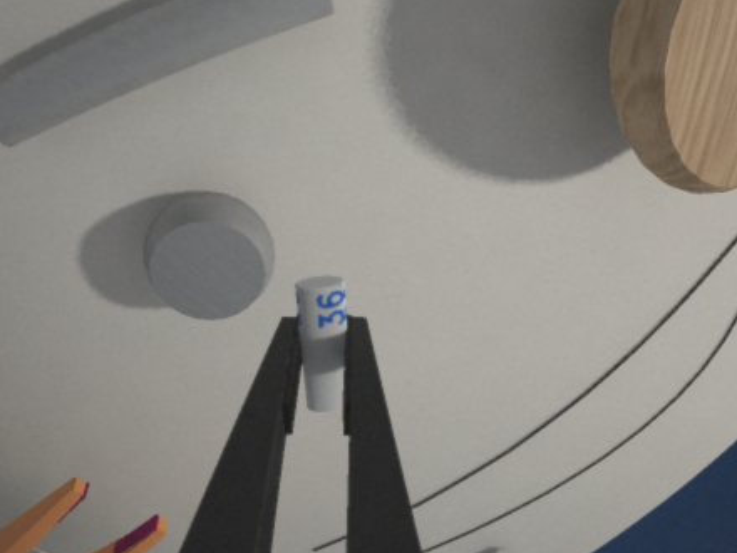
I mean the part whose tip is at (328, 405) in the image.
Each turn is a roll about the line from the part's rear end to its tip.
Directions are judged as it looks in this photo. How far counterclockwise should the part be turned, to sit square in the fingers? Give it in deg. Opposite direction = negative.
-10
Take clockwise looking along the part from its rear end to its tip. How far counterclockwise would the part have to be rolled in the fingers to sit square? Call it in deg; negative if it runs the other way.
-10
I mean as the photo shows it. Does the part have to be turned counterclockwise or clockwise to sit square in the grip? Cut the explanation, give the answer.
clockwise
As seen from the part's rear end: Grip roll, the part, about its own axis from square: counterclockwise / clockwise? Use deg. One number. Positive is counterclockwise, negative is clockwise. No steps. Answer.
10
